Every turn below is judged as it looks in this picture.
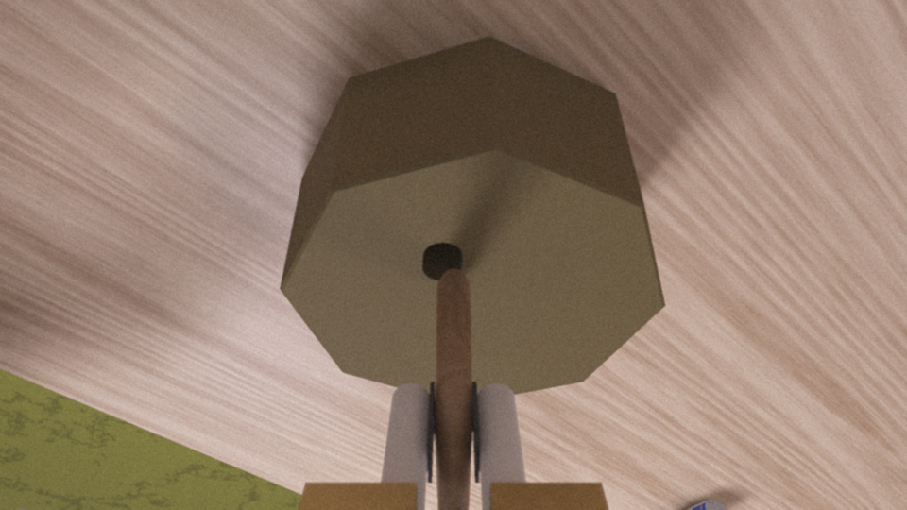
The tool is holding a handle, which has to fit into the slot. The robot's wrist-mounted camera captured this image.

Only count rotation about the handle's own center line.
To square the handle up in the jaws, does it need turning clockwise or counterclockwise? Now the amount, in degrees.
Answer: counterclockwise, 4°

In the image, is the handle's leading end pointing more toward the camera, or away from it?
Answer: away
